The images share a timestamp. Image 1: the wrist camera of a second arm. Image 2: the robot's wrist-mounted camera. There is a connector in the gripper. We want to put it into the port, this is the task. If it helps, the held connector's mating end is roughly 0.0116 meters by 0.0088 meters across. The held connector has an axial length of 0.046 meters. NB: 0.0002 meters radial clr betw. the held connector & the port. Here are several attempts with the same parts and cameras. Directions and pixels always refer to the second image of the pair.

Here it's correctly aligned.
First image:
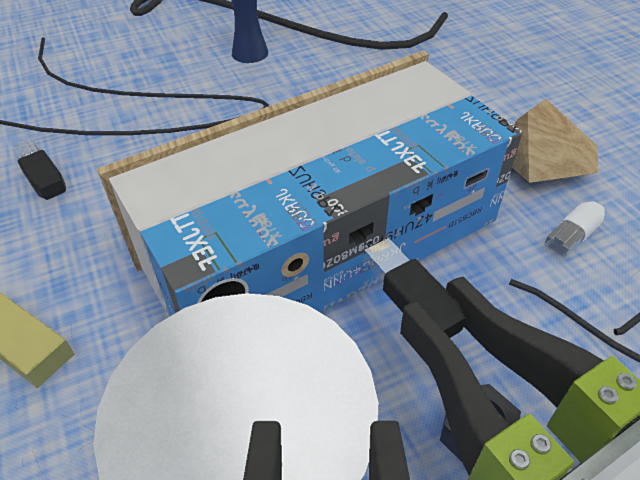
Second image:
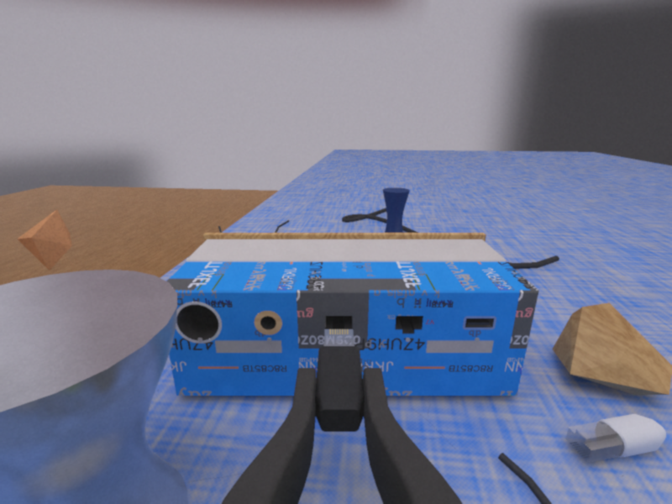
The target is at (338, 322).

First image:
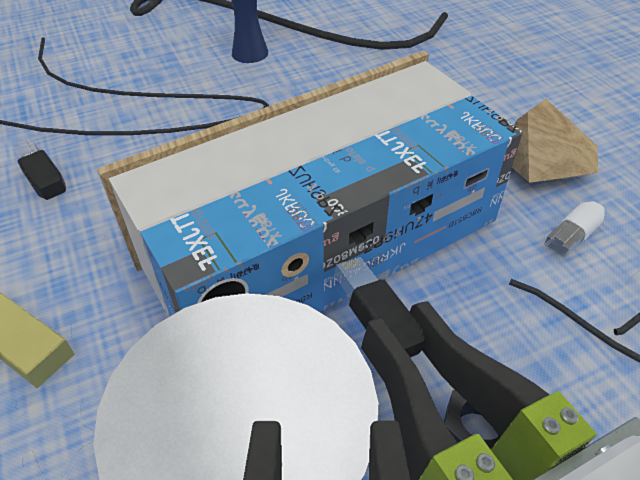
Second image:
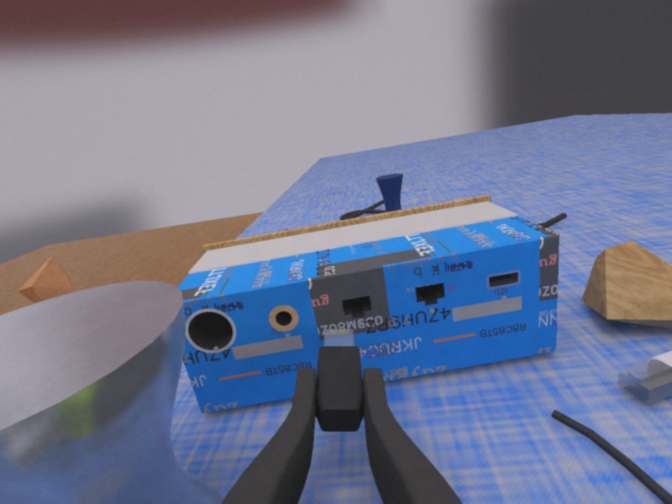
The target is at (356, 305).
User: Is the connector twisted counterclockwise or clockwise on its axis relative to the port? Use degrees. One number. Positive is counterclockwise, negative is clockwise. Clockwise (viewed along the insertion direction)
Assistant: -10

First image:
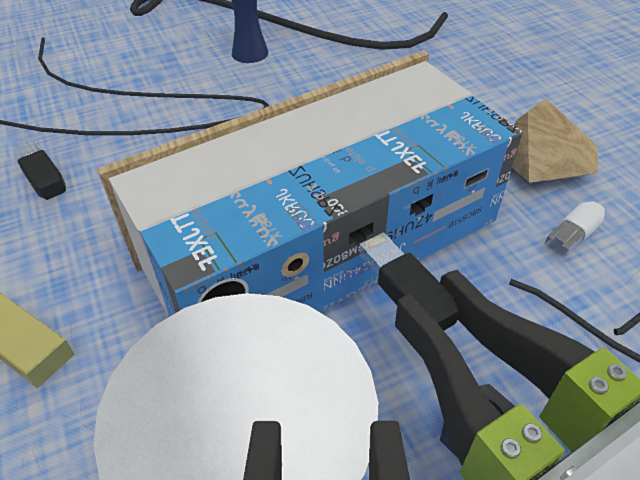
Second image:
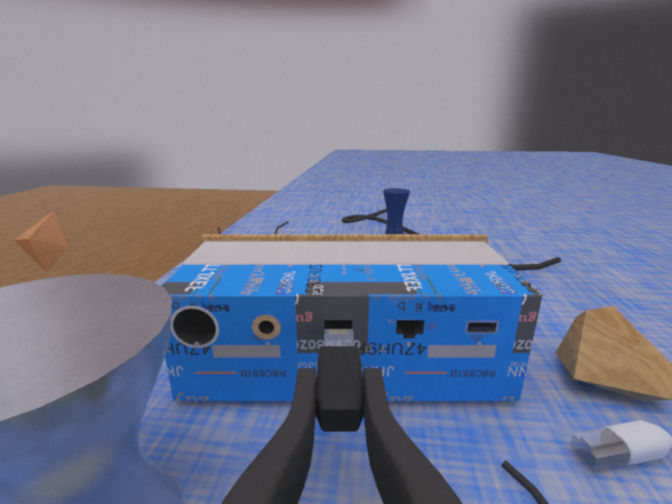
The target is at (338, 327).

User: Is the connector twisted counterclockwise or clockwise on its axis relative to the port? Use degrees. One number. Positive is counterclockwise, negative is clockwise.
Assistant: 0

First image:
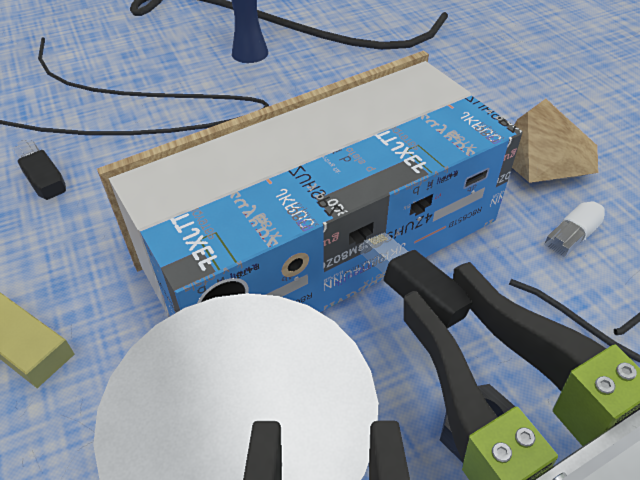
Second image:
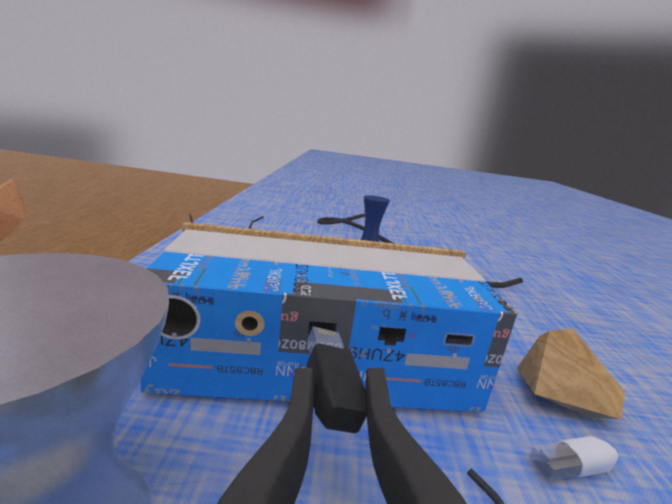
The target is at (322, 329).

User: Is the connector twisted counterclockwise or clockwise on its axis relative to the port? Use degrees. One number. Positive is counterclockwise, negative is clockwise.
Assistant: -14
